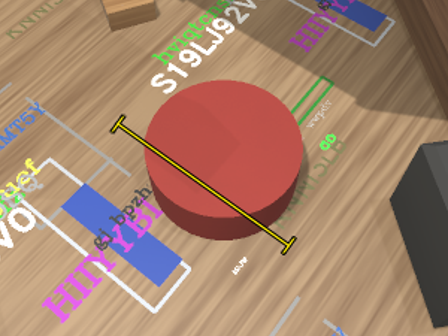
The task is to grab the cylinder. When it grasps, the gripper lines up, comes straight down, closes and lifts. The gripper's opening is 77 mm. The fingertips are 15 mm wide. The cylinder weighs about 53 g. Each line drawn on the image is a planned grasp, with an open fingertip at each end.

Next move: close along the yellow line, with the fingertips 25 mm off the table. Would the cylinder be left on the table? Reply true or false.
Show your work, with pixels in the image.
Open fingertips: (117, 123) and (288, 245)
Way in: clear.
Between the pads: nothing. They close 3 mm short of it.
Answer: true
